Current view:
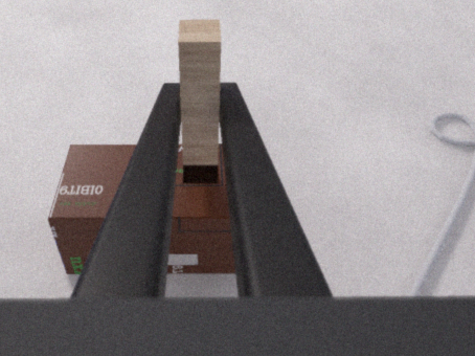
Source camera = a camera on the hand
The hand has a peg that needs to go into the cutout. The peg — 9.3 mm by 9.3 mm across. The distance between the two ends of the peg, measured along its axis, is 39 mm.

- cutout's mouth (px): [200, 169]
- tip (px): [200, 151]
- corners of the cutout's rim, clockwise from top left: [183, 156], [218, 155], [219, 183], [182, 183]
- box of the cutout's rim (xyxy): [182, 155, 219, 183]
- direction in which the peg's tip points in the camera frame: [0.01, 0.79, 0.61]
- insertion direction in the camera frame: [0.01, 0.79, 0.61]
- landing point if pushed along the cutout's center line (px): [200, 169]
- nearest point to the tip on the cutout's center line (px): [200, 151]
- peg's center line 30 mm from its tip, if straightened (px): [199, 63]
